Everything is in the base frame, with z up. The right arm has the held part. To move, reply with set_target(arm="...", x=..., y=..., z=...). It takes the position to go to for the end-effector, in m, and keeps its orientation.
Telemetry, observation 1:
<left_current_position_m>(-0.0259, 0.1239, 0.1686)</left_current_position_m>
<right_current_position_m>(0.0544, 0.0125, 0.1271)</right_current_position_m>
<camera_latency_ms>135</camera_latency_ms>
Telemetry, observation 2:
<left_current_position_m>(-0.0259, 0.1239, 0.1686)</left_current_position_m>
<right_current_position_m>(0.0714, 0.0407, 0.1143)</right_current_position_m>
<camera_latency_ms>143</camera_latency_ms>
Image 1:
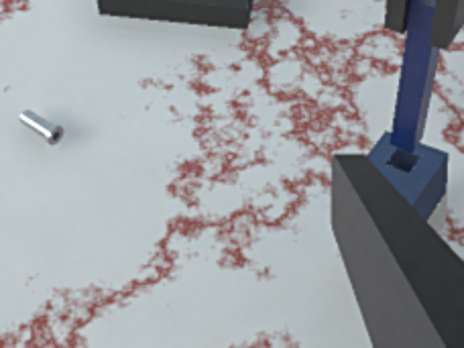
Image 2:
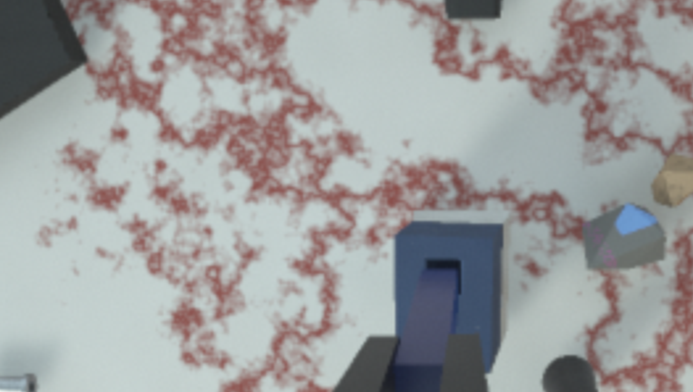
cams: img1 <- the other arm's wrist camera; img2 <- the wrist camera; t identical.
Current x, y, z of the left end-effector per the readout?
(-0.0259, 0.1239, 0.1686)

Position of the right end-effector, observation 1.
(0.0544, 0.0125, 0.1271)
